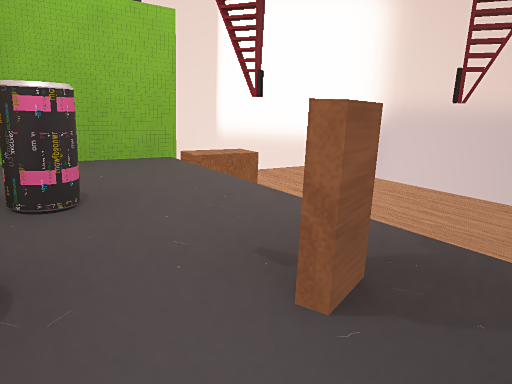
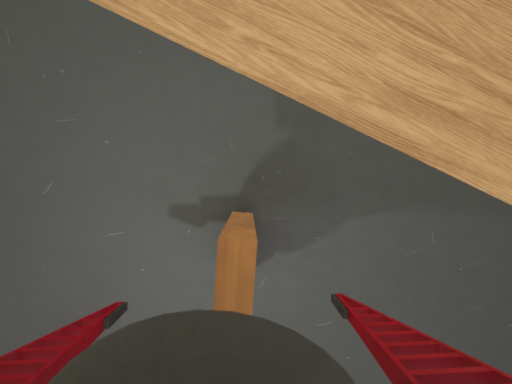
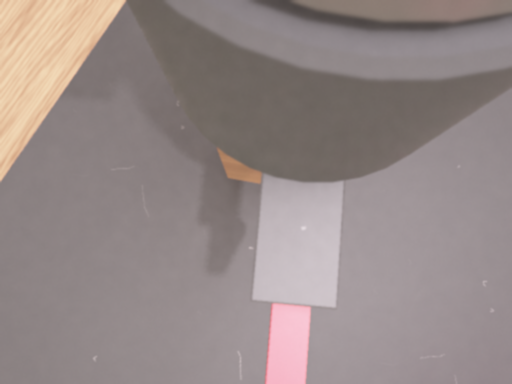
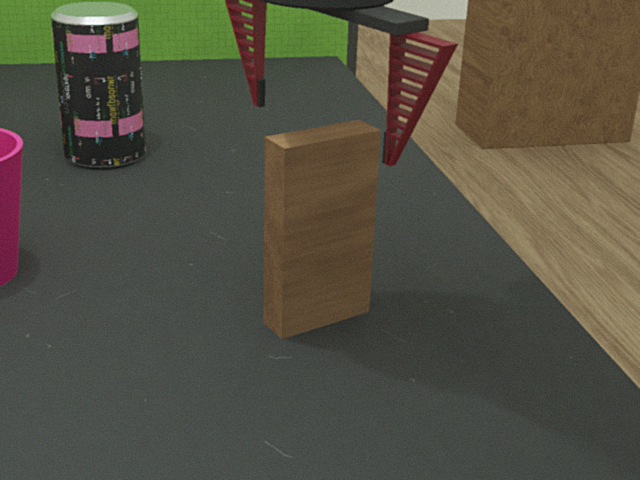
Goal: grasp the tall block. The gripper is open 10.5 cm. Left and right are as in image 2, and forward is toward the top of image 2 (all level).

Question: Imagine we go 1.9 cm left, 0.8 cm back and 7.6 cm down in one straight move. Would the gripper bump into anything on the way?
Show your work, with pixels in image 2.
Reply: Path of the gripper's tip: [230, 301] to [214, 265]
Height above the table: 11.4 cm to 3.8 cm
After 7.0 cm, the body of the gripper hits the tall block at [251, 329].
Answer: Yes.
